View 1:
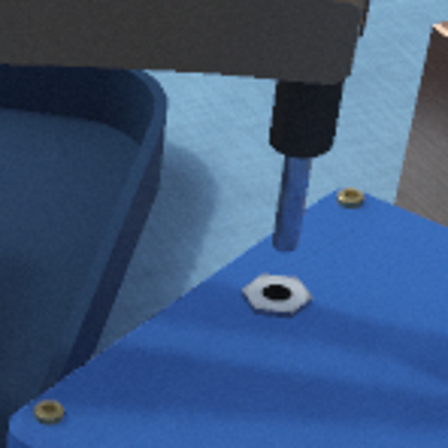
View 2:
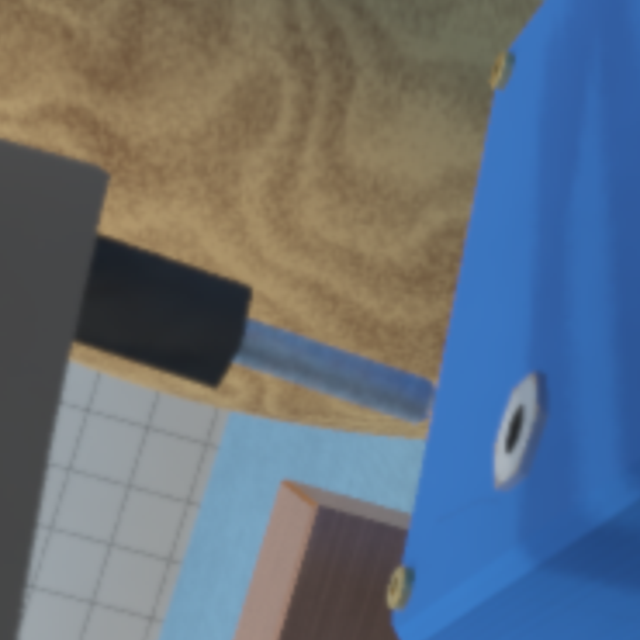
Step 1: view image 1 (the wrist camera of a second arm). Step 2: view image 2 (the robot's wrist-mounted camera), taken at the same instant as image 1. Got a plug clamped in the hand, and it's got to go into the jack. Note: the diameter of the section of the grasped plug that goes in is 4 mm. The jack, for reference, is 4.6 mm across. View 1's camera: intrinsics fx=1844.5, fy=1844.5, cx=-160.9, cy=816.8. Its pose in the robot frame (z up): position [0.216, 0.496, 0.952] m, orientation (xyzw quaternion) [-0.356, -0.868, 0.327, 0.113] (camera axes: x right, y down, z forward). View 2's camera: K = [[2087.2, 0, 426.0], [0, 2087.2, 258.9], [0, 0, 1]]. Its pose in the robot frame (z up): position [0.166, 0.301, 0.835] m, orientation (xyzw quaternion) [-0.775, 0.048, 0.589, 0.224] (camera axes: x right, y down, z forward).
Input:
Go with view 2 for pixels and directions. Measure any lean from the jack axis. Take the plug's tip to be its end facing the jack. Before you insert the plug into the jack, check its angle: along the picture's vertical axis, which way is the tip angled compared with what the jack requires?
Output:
Down
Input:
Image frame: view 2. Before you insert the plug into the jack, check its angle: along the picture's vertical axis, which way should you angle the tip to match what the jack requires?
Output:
Up
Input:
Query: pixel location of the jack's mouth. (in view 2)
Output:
(515, 429)
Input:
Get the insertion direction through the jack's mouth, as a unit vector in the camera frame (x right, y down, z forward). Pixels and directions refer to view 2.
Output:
[0.93, 0.29, 0.21]
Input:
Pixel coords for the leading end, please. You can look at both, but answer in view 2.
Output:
(429, 404)
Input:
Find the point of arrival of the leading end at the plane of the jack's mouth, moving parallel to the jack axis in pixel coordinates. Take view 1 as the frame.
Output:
(277, 293)
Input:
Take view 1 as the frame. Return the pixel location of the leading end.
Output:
(284, 247)
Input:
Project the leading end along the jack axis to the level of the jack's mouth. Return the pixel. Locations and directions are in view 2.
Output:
(515, 429)
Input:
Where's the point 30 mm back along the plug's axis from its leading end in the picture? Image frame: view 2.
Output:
(95, 290)
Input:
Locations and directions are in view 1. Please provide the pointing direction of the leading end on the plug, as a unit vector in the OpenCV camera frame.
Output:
[0.06, 0.61, 0.79]
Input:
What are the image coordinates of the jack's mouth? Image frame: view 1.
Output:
(277, 293)
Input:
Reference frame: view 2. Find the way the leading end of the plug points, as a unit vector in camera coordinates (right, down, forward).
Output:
[0.91, 0.33, 0.24]
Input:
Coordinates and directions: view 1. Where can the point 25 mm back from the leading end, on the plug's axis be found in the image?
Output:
(308, 94)
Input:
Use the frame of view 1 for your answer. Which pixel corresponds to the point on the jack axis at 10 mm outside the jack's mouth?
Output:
(286, 235)
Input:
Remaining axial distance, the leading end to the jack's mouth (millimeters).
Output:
8 mm
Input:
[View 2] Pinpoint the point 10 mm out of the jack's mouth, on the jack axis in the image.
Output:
(406, 397)
